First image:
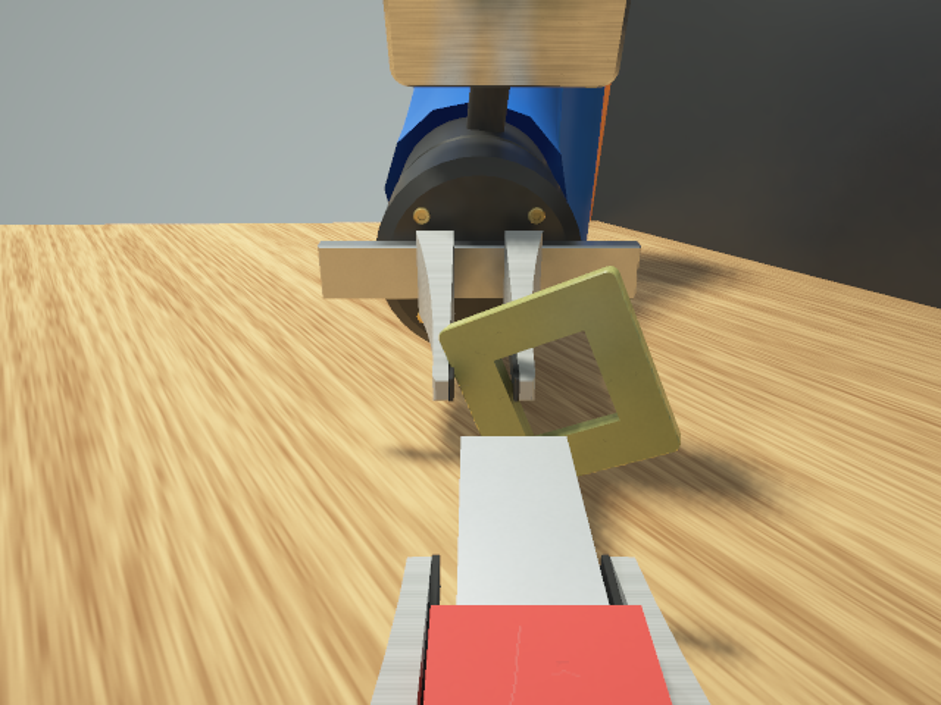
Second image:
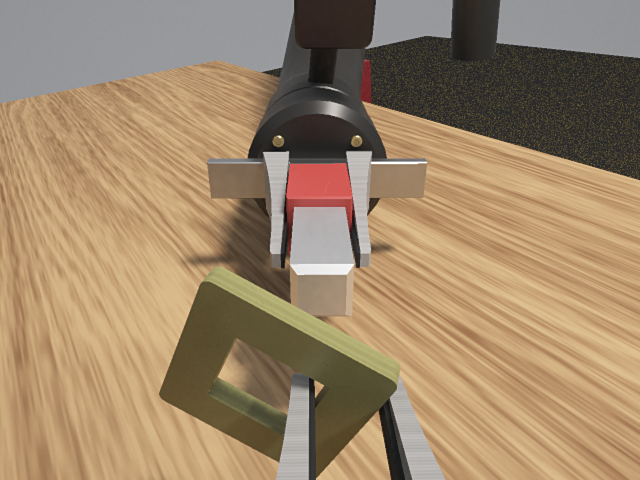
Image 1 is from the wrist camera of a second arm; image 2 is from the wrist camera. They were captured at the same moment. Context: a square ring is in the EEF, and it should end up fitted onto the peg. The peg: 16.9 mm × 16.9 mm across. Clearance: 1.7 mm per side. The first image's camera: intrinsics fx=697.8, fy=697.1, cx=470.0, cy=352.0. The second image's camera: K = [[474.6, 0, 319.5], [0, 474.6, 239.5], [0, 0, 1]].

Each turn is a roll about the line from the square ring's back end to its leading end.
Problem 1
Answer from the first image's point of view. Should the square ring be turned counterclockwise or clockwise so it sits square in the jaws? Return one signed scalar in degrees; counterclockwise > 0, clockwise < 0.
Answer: -24
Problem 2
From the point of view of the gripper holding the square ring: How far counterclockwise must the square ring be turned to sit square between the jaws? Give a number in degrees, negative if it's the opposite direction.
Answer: 24
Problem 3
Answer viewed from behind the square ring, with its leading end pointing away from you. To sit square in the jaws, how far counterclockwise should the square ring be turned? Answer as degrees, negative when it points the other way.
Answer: 24
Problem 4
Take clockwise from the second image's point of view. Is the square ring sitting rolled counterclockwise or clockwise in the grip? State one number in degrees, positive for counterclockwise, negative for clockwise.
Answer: -24
